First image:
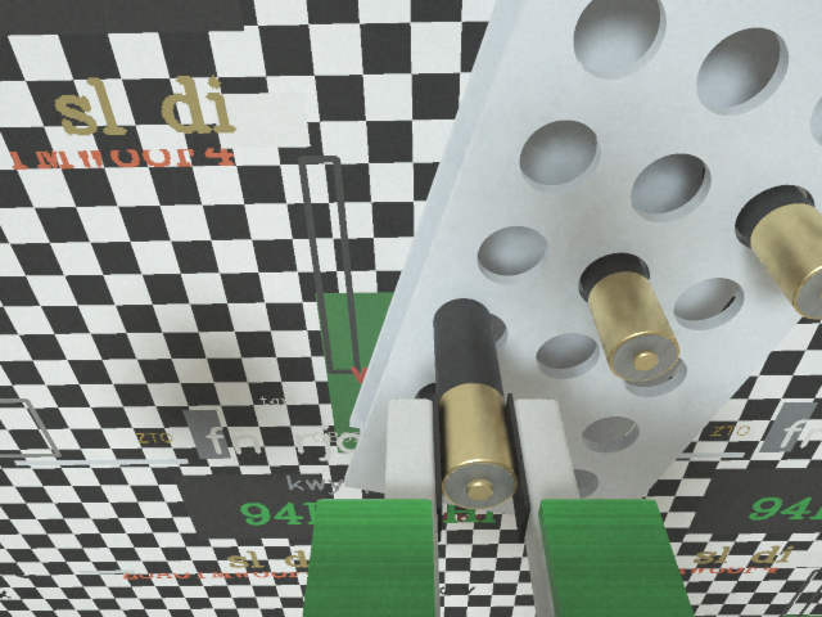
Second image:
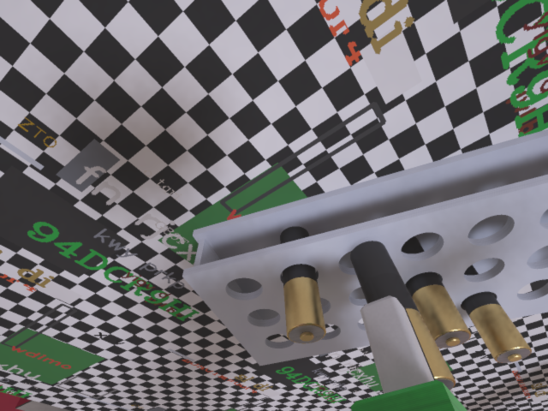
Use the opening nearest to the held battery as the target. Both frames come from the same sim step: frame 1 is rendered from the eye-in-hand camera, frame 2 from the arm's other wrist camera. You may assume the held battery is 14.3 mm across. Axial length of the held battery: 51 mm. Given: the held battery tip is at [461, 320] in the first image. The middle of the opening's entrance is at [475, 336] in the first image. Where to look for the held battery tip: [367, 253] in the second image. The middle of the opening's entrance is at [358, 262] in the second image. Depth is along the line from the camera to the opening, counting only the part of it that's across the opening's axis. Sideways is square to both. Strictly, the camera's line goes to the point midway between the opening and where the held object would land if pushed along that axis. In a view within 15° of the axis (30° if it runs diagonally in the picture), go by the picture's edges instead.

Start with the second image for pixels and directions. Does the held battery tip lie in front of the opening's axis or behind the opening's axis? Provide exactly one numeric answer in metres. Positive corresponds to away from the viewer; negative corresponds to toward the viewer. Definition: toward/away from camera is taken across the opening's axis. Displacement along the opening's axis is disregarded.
-0.0048
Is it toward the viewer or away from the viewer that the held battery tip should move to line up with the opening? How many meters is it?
0.0048 m away
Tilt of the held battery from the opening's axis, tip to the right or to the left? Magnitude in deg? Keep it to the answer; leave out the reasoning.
3° left
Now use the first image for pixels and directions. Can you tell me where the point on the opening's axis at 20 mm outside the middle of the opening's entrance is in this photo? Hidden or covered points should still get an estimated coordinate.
[481, 395]
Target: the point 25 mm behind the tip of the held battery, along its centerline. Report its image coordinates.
[469, 391]
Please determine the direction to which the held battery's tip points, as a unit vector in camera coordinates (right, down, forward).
[0.00, -0.59, 0.80]
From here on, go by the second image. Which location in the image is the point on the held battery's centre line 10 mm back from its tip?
[376, 272]
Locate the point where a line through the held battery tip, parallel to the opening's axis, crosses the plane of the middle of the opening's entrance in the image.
[367, 252]
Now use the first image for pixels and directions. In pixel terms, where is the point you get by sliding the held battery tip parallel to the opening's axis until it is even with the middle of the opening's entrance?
[461, 319]
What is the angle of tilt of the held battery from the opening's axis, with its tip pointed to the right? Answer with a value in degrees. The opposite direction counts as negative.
-1
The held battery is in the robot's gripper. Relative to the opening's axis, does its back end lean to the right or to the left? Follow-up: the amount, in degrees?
1° right
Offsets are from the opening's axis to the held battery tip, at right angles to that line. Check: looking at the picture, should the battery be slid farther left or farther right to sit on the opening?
Farther right
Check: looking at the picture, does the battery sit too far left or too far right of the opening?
Too far left
